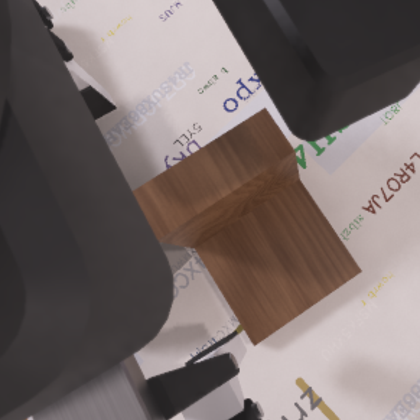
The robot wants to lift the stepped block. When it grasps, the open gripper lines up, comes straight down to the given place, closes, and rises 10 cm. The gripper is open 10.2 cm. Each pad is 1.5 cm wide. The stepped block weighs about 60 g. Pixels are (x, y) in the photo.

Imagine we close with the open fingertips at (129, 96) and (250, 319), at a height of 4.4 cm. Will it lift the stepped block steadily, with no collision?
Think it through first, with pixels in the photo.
Way in: clear.
The fingers overlap it by 2.0 cm from their tips.
Width at the pads: 2.0 cm
Once gripped, the pads press on it head-on.
Weight: about 60 g
Center of mass: (242, 208), 1.9 cm horizontally from the middle of where it's gripped
The pads can hold that.
Answer: Yes
